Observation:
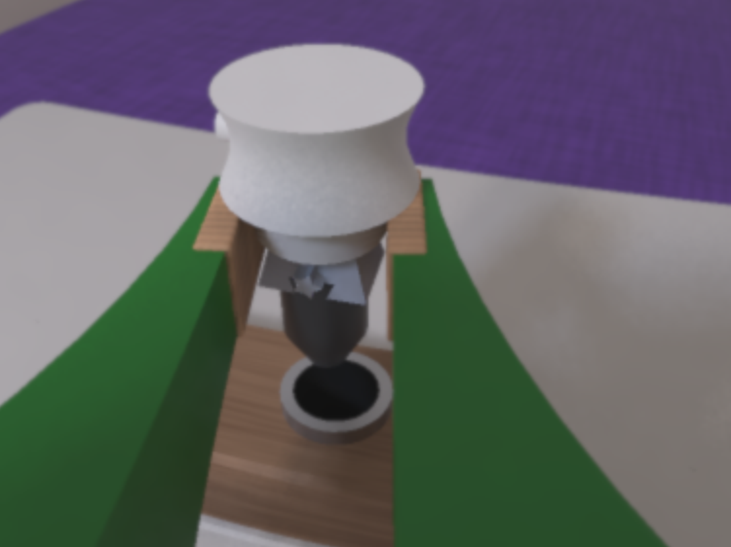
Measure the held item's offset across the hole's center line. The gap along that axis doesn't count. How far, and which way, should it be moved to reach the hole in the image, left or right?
1 mm right

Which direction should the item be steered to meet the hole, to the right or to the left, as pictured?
It should be steered to the right.

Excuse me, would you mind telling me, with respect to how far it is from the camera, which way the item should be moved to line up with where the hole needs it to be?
Farther from the camera

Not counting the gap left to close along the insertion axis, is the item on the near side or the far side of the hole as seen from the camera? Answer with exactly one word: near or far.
near
